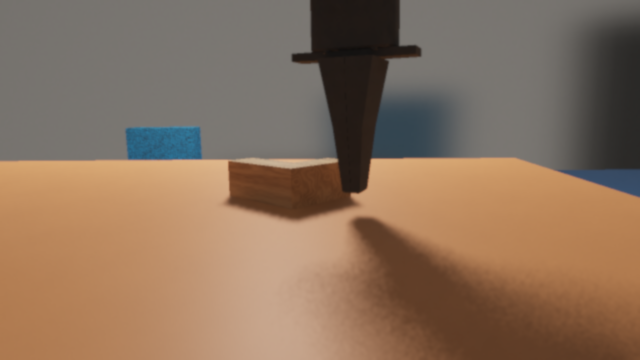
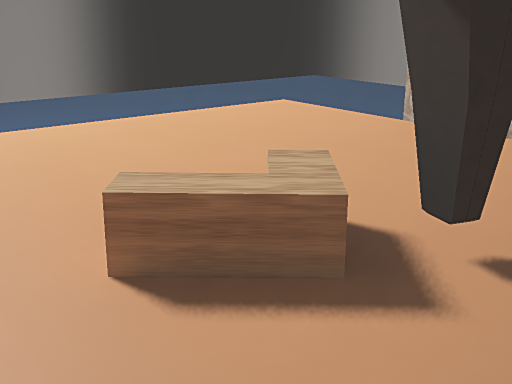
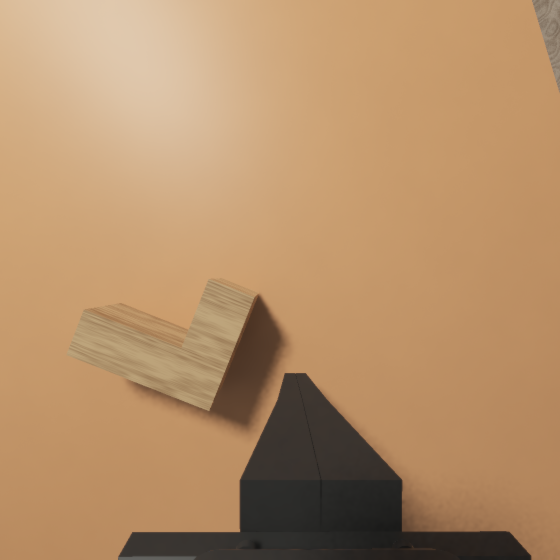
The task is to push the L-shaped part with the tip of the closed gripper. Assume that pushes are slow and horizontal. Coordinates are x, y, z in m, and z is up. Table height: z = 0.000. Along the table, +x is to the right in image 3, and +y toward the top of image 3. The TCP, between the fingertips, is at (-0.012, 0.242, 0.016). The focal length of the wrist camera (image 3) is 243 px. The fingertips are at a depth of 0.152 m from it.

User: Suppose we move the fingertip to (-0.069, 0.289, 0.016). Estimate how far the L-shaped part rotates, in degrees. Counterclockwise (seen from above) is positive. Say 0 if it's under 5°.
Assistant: 31

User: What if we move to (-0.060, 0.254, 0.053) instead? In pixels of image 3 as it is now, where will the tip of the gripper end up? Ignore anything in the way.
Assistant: (198, 398)
